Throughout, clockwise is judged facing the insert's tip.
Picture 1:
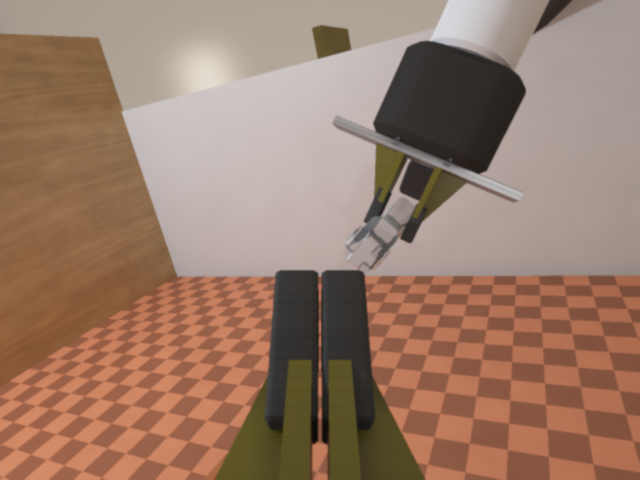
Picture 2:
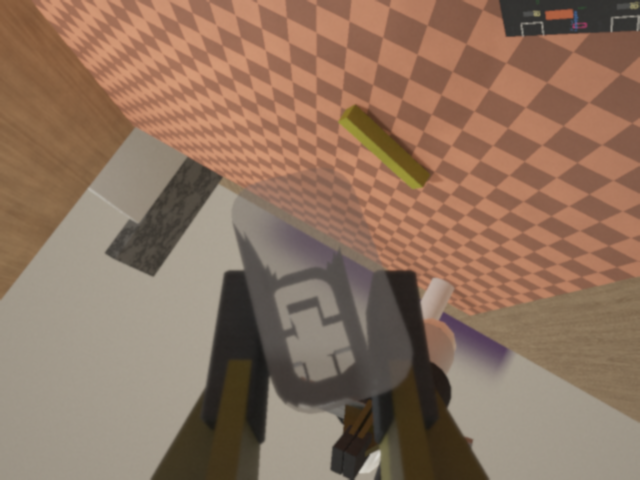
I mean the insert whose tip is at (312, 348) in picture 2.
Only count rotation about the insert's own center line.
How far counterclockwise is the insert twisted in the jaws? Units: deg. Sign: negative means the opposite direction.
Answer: -17
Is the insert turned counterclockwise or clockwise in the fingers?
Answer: clockwise
